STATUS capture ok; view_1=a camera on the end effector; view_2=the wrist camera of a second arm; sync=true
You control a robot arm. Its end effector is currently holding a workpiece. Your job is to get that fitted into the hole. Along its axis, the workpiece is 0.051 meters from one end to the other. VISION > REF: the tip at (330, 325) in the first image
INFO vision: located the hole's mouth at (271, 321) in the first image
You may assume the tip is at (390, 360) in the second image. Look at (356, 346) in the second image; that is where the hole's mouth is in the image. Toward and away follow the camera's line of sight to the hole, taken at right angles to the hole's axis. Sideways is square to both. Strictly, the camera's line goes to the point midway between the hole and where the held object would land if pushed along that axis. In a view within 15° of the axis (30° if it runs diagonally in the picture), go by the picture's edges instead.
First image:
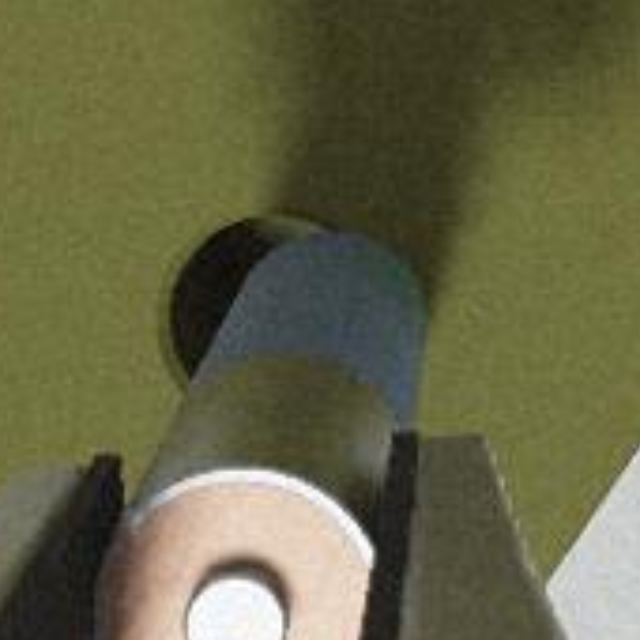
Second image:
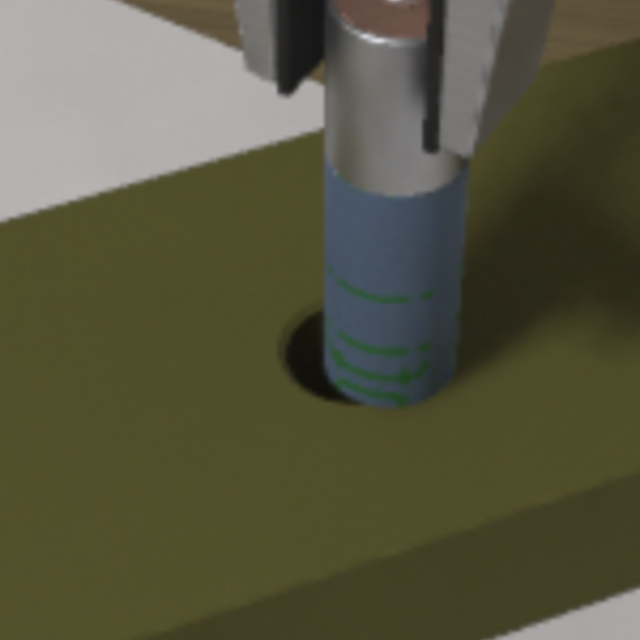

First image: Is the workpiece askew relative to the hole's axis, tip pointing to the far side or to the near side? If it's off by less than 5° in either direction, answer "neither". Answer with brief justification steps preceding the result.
If it were straight, the workpiece would be seen about 17° from end-on
It's seen about 16° from end-on
Its back end leans 17 - 16 = 1° to the near side, so its tip points to the far side
=> neither

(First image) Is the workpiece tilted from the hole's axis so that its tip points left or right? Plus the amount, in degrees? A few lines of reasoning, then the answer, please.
Tip at (330, 325)
50 mm back along its center line: (239, 614)
If it were straight, that would be at (193, 615)
The difference has a component of 40.0 px right
At about 20.93 px/mm, that's 40.0 / 20.93 = 1.9 mm
Its back end leans asin(1.9 / 50) = 2° that way, so its tip points left
=> 2° left

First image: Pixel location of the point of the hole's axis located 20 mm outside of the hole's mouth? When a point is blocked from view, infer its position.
(220, 407)

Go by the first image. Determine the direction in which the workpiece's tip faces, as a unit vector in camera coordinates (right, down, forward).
[-0.05, -0.05, 1.00]

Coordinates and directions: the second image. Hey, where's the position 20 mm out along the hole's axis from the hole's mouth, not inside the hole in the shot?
(352, 210)

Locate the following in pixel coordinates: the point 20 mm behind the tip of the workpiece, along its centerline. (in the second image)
(394, 226)

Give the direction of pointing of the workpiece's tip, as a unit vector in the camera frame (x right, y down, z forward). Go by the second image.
[-0.01, 0.66, 0.75]

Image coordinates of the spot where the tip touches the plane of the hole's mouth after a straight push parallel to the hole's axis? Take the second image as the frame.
(390, 363)

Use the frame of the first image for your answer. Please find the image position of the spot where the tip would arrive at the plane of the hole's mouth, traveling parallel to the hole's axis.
(331, 323)

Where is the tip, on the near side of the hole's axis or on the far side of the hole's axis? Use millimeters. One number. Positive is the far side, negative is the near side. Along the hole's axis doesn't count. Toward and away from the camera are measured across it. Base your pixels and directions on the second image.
-2.7

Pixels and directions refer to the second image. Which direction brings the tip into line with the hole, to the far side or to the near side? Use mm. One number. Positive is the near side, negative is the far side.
-2.7
